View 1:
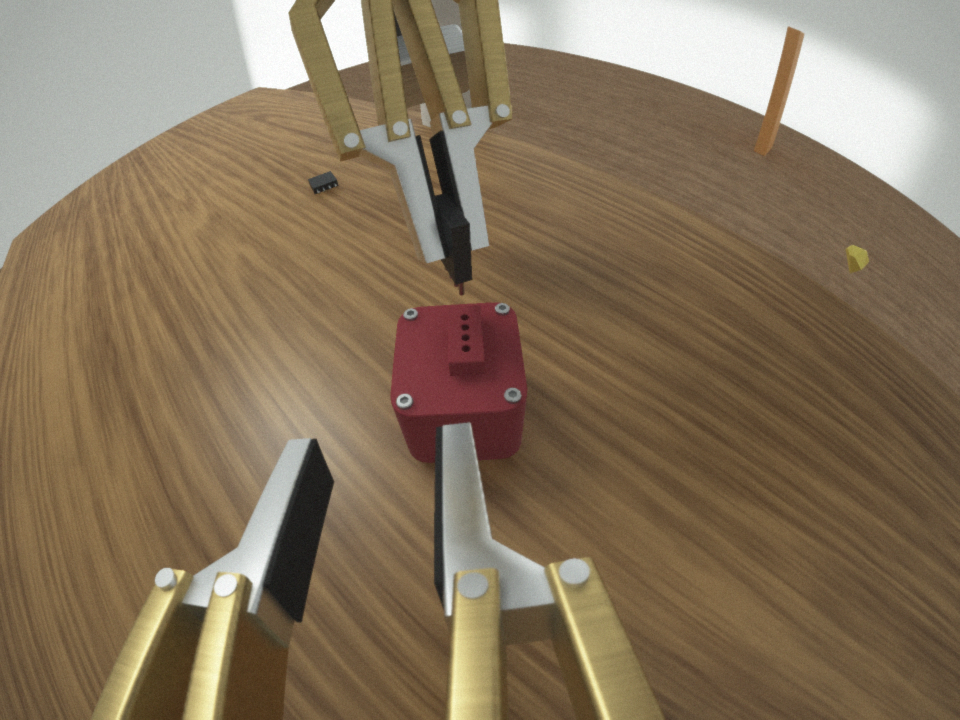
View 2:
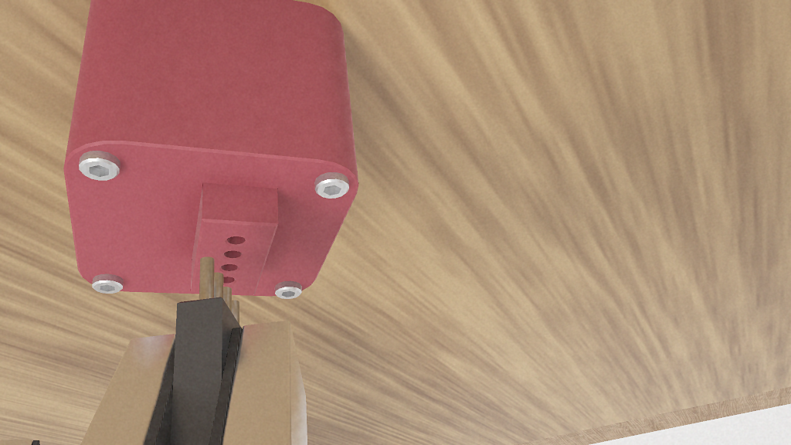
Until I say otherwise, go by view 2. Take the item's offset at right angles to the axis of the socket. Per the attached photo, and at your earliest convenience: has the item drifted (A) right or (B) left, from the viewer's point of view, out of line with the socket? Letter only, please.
B
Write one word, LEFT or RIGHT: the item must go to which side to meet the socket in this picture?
RIGHT
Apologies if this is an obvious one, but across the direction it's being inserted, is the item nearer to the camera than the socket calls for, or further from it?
nearer
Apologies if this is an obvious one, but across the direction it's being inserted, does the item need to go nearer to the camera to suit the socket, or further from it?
further
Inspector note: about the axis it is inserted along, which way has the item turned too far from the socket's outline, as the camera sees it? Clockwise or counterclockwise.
counterclockwise
